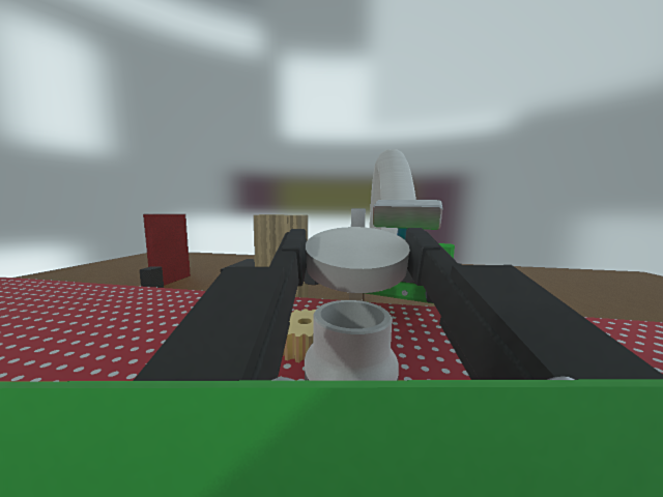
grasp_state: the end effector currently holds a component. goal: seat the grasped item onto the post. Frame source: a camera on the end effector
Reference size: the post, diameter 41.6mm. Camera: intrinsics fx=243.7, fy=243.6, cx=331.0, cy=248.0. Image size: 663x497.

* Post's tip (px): (352, 313)
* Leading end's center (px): (355, 265)
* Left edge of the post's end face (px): (315, 311)
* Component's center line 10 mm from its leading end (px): (356, 246)
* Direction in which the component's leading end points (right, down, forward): [0.01, 0.91, 0.42]
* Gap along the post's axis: 28 mm
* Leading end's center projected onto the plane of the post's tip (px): (354, 319)
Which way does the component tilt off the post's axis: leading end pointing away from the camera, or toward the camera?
Away
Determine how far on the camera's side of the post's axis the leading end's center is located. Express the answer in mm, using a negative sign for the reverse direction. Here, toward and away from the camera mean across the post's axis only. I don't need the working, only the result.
7
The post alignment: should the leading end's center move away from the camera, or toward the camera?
Away
